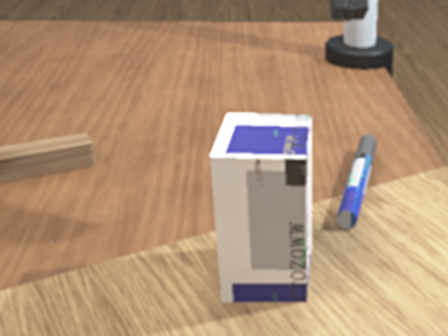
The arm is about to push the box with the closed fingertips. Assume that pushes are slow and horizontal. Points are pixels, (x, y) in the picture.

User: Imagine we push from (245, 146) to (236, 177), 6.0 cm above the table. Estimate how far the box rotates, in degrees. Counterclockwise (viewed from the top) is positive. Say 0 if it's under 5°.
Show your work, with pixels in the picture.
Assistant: In the picture, it goes mostly down.
The center of mass is at (267, 207). Projected to the push's height, it's at (266, 193).
The push's line passes left of the center of mass.
Pushing down, left of the center of mass, turns it counterclockwise.
Answer: 16
